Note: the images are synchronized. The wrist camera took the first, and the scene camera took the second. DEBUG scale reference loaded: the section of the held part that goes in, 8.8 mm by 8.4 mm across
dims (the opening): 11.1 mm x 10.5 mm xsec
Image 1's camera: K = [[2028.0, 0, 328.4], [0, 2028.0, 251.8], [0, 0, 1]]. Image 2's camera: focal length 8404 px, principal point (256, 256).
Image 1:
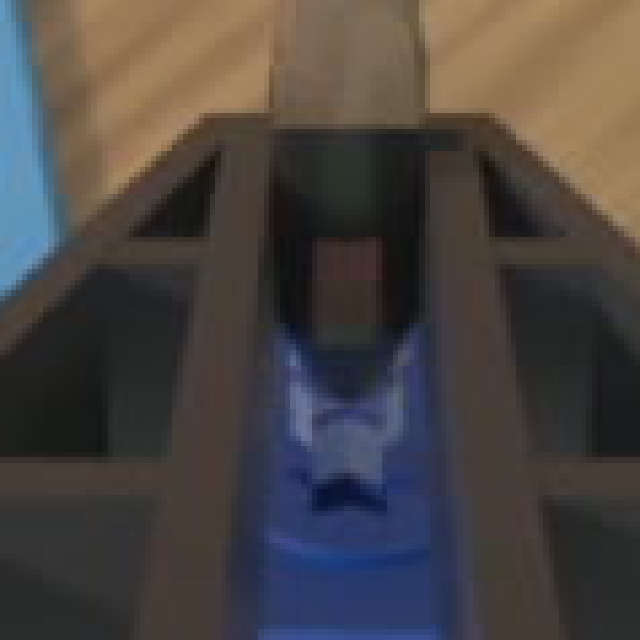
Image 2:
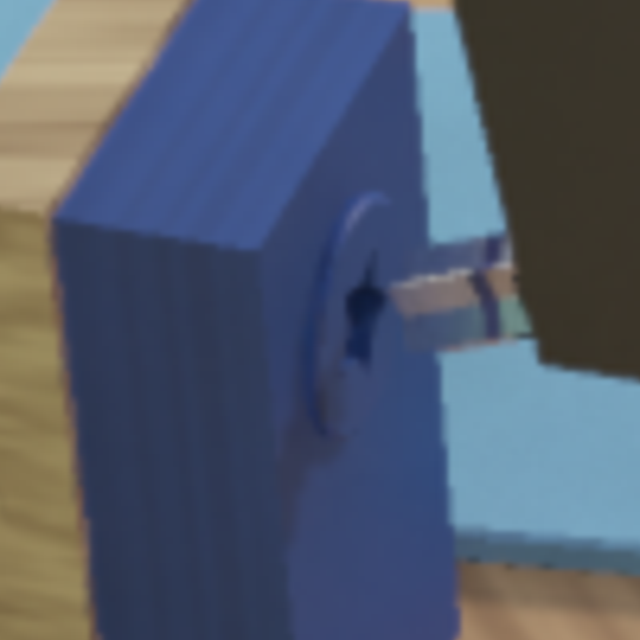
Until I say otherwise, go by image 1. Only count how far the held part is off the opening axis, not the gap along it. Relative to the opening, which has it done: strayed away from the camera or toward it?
toward

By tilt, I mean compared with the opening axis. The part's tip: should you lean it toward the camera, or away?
toward
